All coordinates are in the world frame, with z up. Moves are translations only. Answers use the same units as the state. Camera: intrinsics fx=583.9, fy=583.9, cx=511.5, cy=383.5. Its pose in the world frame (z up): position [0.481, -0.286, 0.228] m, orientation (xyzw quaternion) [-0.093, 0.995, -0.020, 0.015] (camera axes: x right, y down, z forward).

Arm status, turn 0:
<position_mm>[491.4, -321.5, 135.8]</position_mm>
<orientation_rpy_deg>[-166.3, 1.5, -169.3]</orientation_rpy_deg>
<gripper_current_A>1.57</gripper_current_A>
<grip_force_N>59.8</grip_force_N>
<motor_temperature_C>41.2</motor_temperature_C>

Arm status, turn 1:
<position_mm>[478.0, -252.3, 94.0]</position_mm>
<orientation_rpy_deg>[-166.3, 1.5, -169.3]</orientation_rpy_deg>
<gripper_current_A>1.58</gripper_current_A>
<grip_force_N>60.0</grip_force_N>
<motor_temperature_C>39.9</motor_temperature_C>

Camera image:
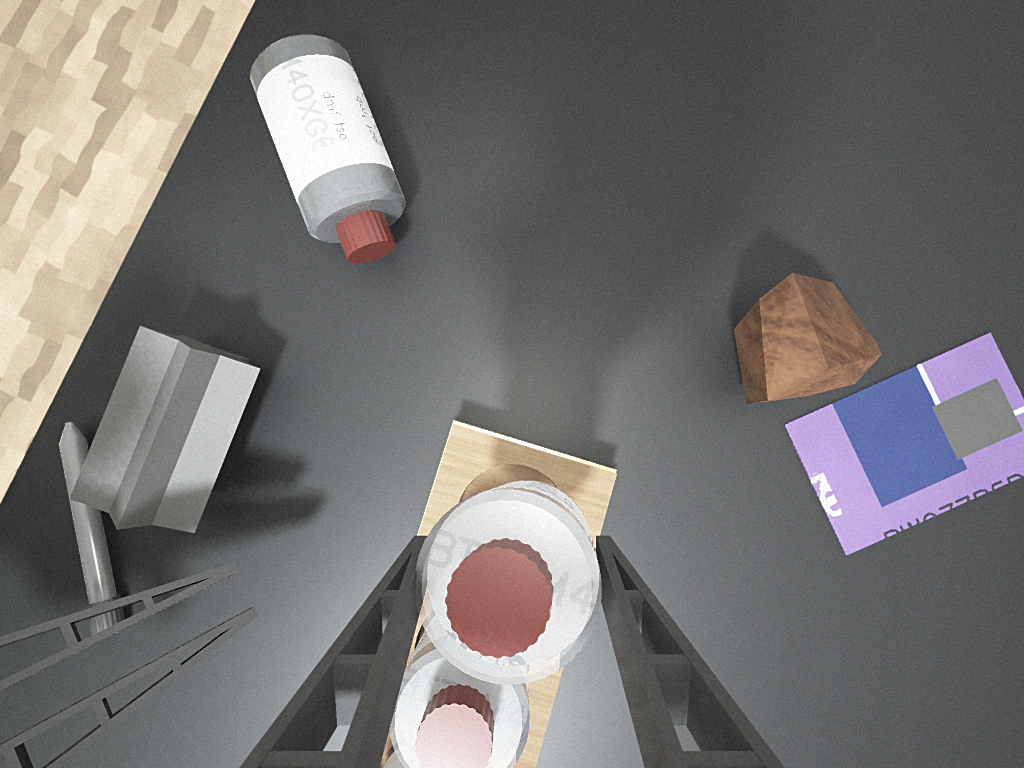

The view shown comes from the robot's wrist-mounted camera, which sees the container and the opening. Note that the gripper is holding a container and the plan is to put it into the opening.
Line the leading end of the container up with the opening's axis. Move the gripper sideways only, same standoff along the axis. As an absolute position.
[483.4, -254.0, 93.9]

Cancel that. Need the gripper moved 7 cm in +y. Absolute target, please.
[478.0, -182.3, 94.0]
